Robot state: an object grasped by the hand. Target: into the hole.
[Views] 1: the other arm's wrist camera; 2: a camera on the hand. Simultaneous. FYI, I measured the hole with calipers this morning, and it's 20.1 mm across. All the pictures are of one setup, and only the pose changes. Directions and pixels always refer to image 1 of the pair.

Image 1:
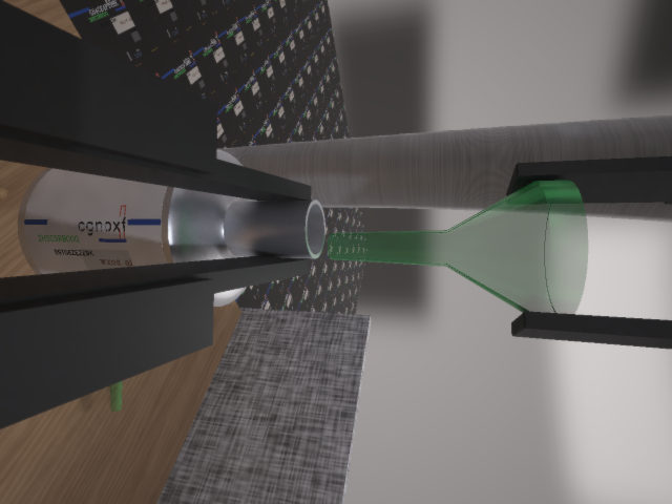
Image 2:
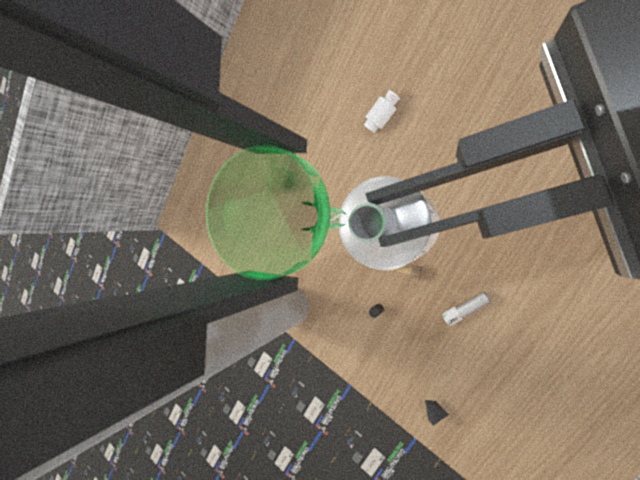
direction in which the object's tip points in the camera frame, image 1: [-0.96, -0.02, 0.29]

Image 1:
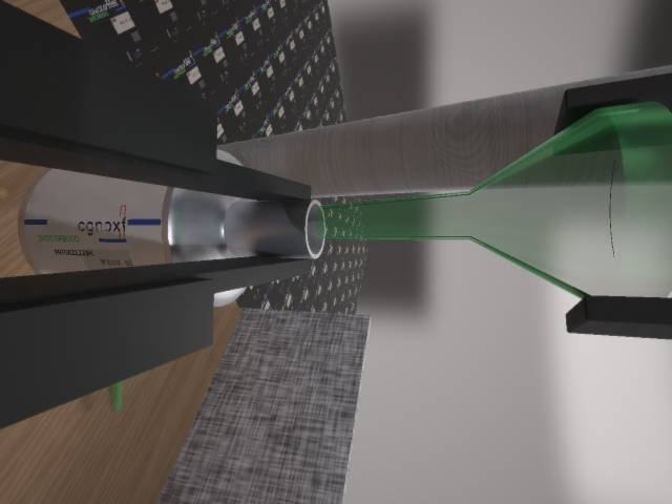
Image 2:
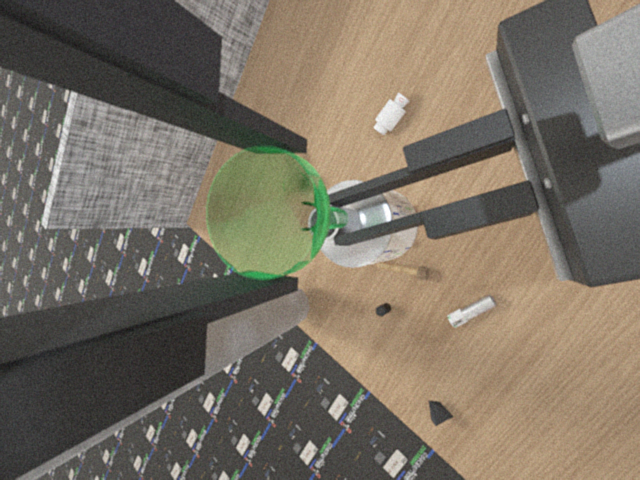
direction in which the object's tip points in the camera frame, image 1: [-0.92, 0.02, 0.39]

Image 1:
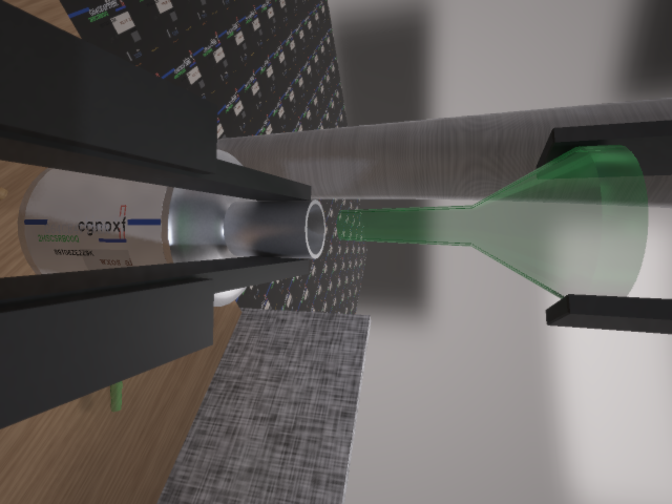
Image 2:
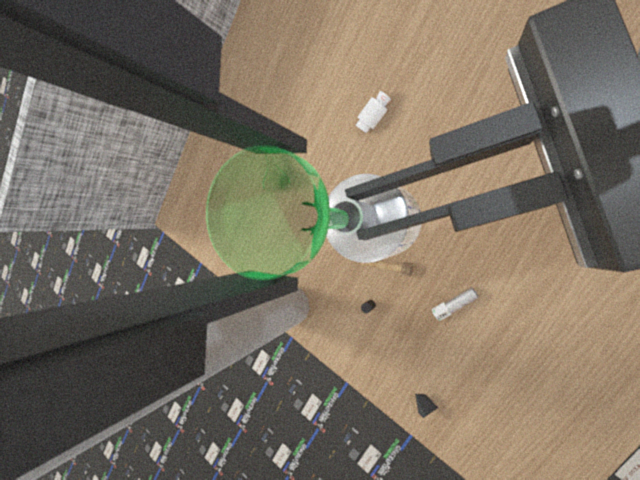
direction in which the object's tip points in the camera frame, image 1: [-0.96, -0.02, 0.29]

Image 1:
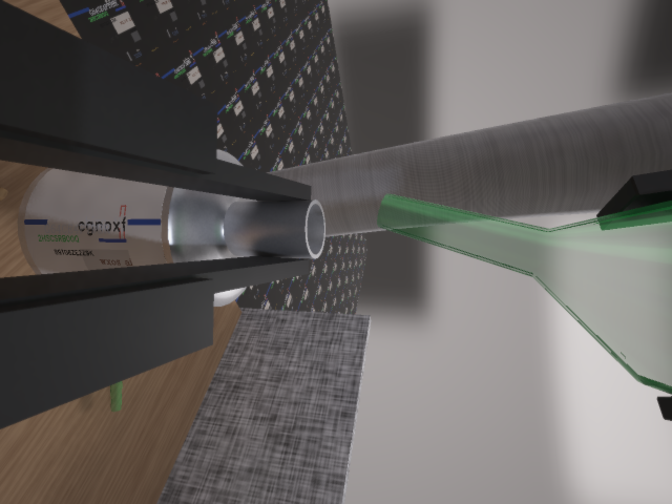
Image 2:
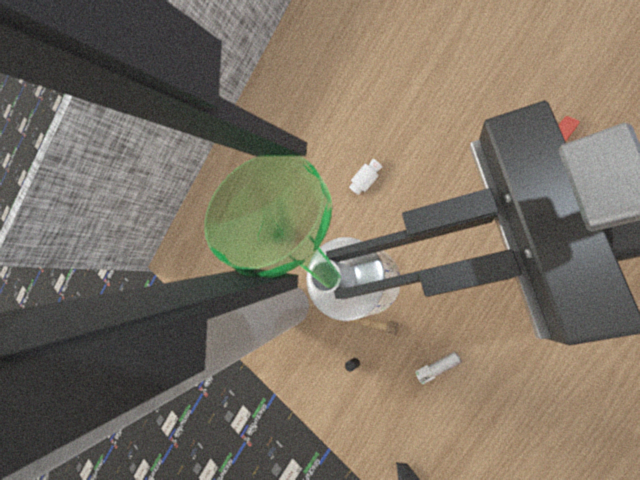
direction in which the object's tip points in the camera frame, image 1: [-0.89, -0.29, 0.36]
